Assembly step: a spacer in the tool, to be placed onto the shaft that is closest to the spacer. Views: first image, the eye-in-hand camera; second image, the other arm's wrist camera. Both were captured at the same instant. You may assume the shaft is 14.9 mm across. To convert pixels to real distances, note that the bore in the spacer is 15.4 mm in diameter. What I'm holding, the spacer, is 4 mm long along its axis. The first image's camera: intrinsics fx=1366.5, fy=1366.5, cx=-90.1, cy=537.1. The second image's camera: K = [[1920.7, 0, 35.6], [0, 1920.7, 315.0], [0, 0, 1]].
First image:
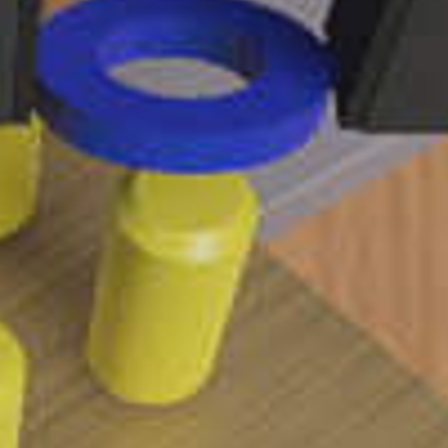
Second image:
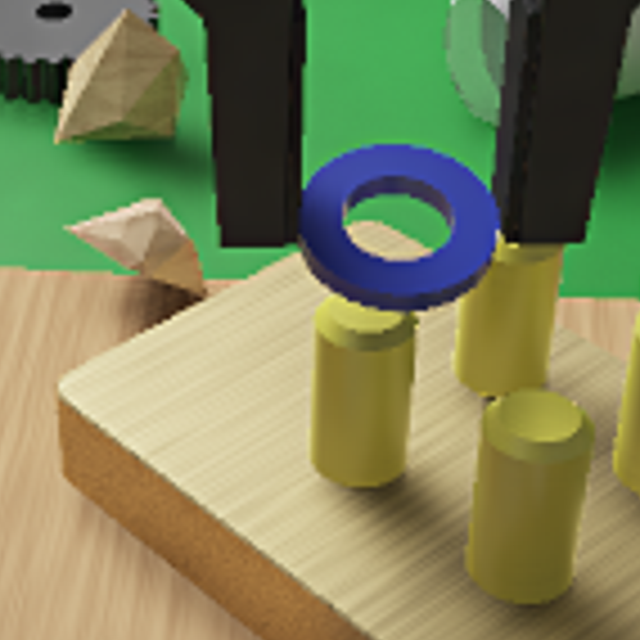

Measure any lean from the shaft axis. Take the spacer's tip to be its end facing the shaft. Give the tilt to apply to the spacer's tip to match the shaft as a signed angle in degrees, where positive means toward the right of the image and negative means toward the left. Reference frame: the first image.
-4°

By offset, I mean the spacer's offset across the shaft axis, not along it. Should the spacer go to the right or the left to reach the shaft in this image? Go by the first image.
The right

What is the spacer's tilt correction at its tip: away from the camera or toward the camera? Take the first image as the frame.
The tip needs 15° away from the camera.

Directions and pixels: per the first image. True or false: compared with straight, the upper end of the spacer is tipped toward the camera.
False

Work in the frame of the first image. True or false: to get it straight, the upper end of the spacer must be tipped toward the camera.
True
